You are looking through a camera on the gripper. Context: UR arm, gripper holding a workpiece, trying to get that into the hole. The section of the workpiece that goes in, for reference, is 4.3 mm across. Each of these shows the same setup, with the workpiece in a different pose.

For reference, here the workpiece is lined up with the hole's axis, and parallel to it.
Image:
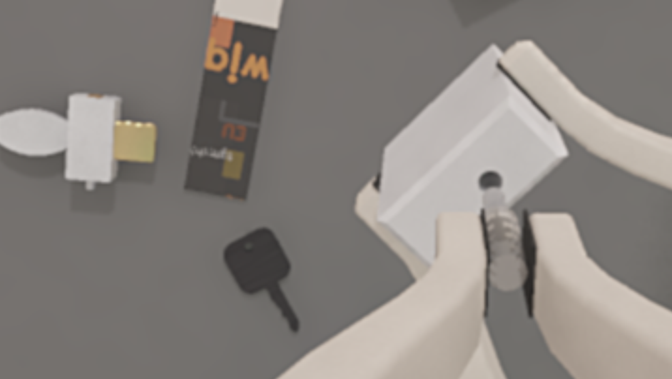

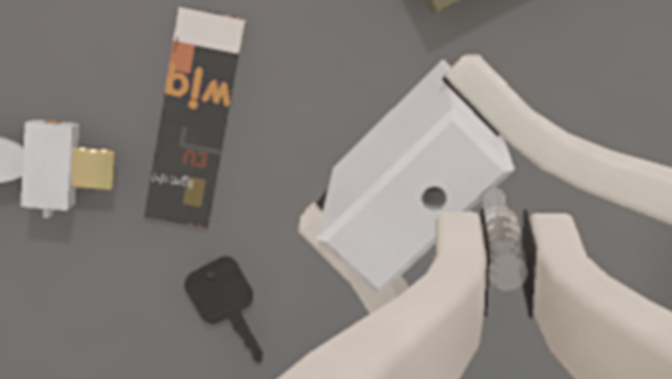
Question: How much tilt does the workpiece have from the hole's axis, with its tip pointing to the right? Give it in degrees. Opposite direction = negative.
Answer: 1
